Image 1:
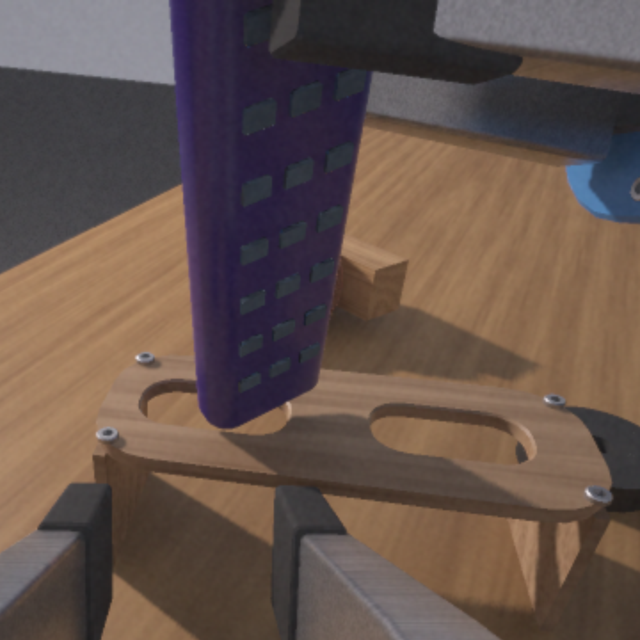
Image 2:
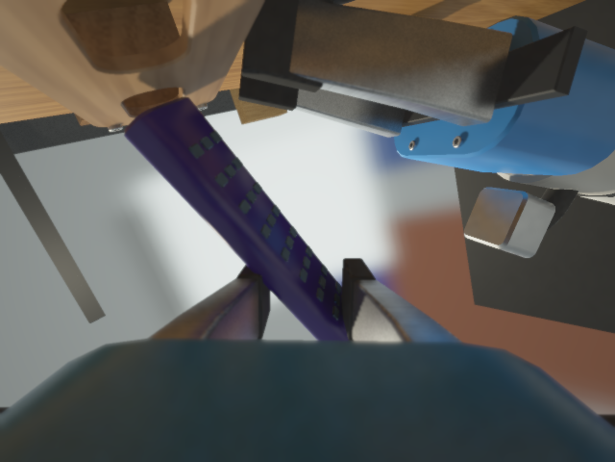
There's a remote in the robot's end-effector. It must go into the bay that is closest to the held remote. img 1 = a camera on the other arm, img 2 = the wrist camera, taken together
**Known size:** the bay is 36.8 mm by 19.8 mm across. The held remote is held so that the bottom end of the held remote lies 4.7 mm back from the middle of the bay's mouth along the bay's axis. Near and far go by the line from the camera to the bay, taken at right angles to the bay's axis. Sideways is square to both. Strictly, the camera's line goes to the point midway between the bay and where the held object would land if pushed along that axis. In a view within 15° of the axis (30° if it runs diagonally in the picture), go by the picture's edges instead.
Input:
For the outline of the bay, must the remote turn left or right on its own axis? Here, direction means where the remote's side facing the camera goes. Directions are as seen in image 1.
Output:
left
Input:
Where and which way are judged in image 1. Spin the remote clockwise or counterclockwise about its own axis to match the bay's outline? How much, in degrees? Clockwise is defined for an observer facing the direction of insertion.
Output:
40° clockwise
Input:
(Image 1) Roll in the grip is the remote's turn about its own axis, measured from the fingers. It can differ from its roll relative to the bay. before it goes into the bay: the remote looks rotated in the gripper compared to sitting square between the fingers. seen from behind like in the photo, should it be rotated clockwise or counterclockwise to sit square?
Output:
clockwise
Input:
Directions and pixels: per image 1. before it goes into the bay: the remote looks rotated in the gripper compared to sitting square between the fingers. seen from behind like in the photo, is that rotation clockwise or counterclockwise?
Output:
counterclockwise
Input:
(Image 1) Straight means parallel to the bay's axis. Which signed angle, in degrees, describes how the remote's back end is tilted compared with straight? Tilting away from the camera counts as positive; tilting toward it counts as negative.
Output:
-20°
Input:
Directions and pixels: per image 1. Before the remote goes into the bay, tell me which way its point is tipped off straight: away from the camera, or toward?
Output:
Away
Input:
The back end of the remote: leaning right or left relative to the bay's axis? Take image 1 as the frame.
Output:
left
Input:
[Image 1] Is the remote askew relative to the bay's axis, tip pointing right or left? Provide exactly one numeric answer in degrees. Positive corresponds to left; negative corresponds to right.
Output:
-2
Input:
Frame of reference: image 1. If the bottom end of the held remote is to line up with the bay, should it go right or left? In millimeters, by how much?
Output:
11 mm left
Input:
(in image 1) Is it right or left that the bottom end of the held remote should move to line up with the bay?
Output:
left
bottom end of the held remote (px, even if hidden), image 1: (258, 391)
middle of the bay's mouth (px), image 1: (214, 405)
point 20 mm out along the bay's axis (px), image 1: (217, 333)
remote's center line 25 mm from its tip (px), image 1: (262, 320)
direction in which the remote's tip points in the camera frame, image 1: [0.05, 0.56, 0.83]
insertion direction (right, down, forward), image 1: [-0.01, 0.81, 0.59]
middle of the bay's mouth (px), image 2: (155, 104)
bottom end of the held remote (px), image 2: (156, 112)
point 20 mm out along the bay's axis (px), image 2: (178, 158)
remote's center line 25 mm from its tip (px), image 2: (208, 172)
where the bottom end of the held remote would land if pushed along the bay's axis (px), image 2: (150, 97)
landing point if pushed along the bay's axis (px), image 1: (257, 407)
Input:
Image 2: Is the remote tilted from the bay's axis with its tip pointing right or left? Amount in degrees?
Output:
20° left
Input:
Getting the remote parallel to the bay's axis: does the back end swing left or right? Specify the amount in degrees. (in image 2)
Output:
20° left
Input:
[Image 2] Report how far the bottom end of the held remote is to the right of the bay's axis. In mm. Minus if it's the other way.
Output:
-1
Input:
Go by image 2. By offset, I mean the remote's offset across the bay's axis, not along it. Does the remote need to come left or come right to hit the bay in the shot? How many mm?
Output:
Right, 1 mm
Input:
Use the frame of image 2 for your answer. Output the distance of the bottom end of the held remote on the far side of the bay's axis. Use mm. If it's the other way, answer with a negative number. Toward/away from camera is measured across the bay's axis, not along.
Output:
-11
